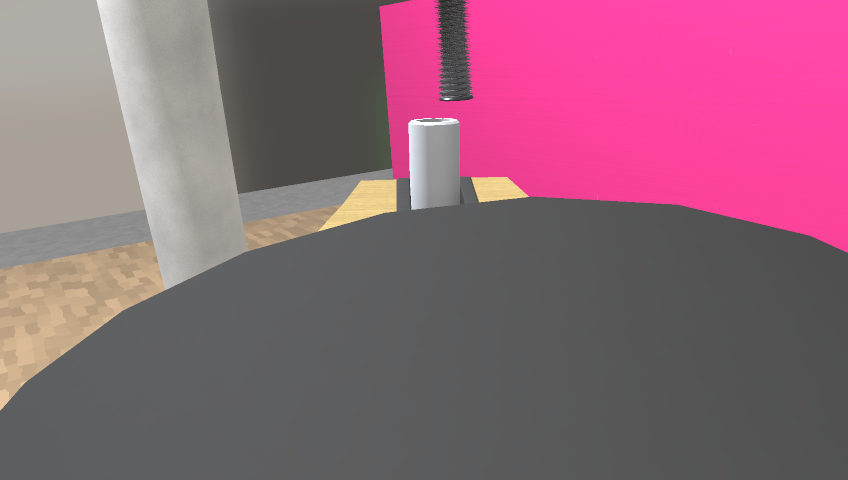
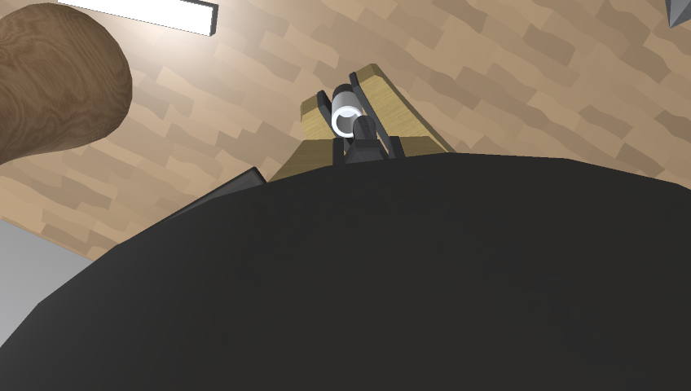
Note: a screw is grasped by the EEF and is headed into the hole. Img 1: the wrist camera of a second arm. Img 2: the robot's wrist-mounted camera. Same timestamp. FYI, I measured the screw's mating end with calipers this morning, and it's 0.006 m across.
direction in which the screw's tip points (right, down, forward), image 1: [0.06, 0.96, 0.29]
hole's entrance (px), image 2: [347, 122]
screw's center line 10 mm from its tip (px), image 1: [453, 36]
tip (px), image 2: [364, 125]
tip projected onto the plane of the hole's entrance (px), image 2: [363, 121]
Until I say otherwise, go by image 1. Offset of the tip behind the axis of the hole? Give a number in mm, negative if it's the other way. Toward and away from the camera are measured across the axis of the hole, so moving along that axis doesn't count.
-2
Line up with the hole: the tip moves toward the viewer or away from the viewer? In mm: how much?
away, 2 mm
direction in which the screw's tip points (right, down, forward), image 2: [0.01, -0.44, 0.90]
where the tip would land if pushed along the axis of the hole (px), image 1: [456, 120]
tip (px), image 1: [456, 99]
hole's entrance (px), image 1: [433, 120]
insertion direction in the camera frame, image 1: [0.02, 0.97, 0.26]
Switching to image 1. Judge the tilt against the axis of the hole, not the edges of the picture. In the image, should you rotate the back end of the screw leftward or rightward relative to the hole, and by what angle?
Rightward, 2°
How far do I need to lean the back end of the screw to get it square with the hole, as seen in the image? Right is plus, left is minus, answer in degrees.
2°
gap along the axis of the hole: 4 mm
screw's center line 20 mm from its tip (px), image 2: [366, 154]
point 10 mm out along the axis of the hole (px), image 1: [432, 59]
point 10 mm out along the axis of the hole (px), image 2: [348, 133]
